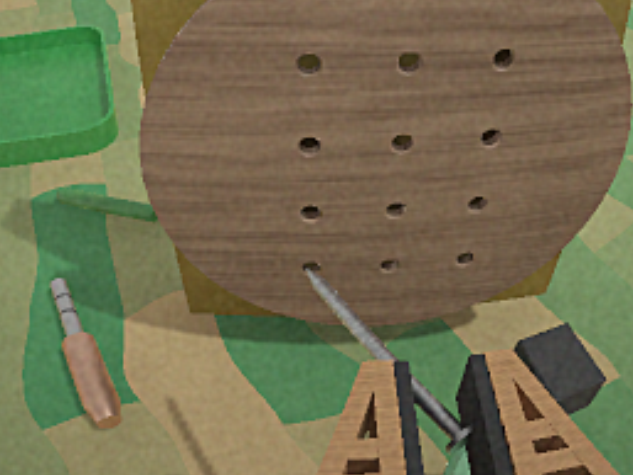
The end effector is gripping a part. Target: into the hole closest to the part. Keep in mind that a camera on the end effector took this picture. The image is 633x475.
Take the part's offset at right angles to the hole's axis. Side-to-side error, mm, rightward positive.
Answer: -1.1 mm

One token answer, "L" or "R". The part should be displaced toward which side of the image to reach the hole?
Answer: R

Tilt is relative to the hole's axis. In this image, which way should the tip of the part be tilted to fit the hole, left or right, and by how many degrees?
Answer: Right, 31 degrees

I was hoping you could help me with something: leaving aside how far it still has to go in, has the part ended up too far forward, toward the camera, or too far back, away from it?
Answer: back
